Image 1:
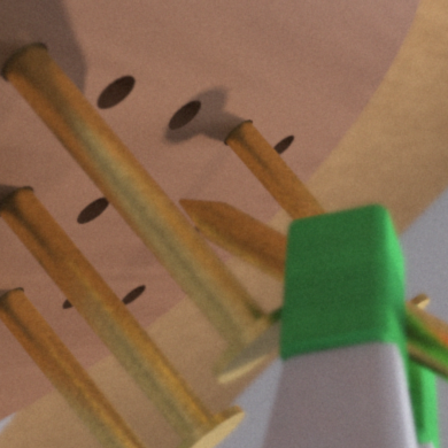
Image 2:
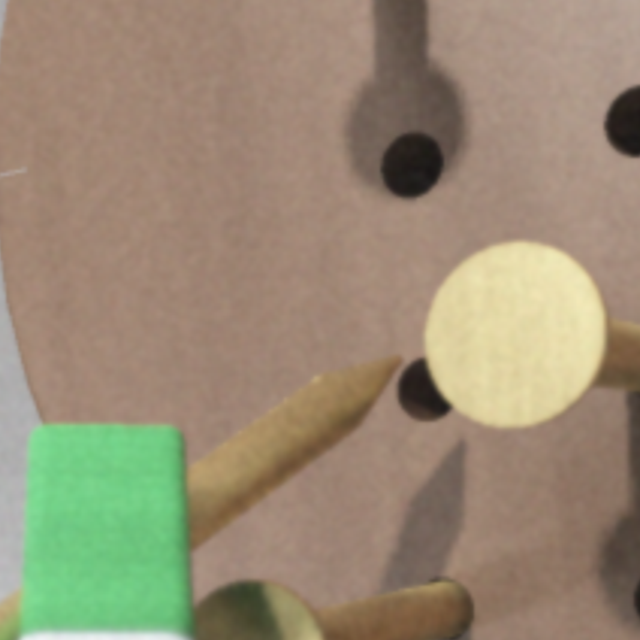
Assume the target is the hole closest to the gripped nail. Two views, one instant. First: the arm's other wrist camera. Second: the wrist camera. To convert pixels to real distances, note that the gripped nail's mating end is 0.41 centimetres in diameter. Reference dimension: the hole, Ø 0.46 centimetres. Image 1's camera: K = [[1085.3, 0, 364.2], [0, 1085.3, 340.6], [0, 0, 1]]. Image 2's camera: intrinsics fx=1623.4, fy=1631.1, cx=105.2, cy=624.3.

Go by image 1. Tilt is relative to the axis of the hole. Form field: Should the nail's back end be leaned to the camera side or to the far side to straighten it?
The back end should be leaned 32° to the far side.
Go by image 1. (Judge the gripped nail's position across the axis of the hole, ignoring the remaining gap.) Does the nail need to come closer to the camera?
Yes.
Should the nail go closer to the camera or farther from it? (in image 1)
Closer
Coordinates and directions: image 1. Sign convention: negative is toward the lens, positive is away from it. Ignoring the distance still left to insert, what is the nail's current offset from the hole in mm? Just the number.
2
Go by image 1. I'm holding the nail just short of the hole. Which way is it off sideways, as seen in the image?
Left.
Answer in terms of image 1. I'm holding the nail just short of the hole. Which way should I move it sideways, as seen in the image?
Right.
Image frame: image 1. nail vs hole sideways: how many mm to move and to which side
2 mm, right
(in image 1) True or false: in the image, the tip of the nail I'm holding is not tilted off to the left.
False
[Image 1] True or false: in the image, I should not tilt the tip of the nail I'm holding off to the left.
True
